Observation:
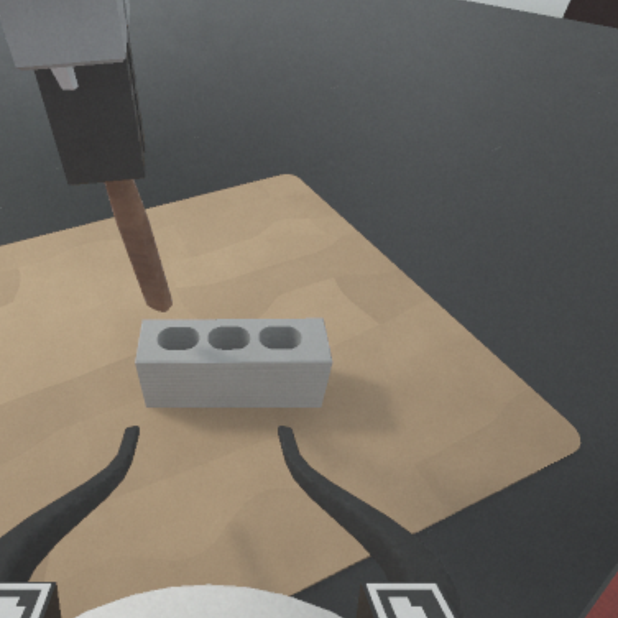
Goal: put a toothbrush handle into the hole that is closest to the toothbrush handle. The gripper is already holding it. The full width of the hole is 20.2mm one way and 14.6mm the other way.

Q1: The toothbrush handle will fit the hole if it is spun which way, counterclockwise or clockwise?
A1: counterclockwise
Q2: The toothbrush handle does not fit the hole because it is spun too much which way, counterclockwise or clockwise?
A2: clockwise
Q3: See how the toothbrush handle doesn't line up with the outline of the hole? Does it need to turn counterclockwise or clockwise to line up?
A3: counterclockwise
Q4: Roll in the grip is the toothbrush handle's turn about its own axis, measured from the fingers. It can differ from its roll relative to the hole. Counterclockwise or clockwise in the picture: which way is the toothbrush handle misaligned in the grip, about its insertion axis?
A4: clockwise
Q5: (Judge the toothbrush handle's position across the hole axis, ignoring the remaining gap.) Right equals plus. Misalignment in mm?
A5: -5.8 mm
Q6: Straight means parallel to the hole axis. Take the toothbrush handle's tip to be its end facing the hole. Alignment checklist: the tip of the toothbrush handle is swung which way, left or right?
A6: right
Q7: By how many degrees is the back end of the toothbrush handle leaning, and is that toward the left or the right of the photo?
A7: 6°, toward the left.
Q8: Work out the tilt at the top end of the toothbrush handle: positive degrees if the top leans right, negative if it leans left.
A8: -6°
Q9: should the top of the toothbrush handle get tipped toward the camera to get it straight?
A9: no
